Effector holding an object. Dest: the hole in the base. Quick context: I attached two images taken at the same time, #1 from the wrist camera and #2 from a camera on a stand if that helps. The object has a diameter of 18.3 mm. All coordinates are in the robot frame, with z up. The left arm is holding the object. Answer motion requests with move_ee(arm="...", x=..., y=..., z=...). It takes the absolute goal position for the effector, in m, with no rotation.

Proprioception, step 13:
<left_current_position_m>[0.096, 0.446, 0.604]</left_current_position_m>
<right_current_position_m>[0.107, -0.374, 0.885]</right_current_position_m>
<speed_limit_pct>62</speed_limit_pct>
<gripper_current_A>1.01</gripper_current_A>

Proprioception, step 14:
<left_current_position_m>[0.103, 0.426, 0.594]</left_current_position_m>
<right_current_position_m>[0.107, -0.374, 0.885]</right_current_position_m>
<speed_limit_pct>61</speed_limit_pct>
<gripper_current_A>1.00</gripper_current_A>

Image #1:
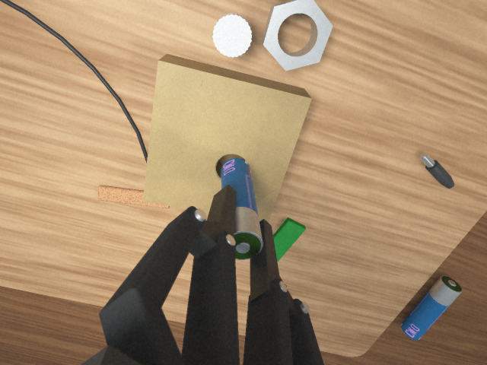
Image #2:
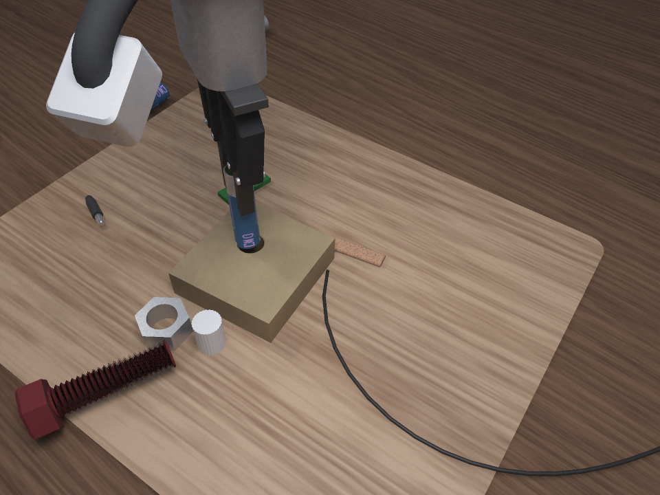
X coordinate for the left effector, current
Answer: 0.103
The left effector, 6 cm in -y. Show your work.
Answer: Now at [0.103, 0.426, 0.594]
Move by [0.000, -0.060, 0.000]
x: 0.103 + 0.000 = 0.103
y: 0.426 - 0.060 = 0.366
z: 0.594 + 0.000 = 0.594
=> move_ee(arm="left", x=0.103, y=0.366, z=0.594)
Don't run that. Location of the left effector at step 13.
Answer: [0.096, 0.446, 0.604]
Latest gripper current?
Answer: 1.00 A
